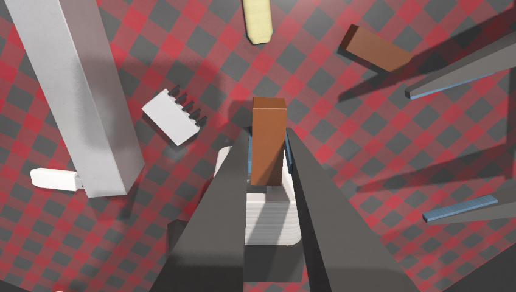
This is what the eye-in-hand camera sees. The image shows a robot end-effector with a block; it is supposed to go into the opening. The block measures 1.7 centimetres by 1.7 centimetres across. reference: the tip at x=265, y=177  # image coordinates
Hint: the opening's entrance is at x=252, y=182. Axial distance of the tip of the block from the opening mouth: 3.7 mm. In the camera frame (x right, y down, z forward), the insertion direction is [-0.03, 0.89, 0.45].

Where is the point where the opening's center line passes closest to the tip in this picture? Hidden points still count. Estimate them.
x=252, y=177
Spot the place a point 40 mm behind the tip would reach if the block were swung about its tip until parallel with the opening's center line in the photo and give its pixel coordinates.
x=268, y=113
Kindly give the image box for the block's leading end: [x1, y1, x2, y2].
[251, 169, 280, 185]
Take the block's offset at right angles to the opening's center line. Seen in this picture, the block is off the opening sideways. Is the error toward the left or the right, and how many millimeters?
Toward the right, 7 mm
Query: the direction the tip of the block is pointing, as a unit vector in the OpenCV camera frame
[-0.03, 0.89, 0.45]
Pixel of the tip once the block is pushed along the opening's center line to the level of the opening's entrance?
x=265, y=182
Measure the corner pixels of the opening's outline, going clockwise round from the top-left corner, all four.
x=237, y=173, x=267, y=173, x=269, y=191, x=236, y=191
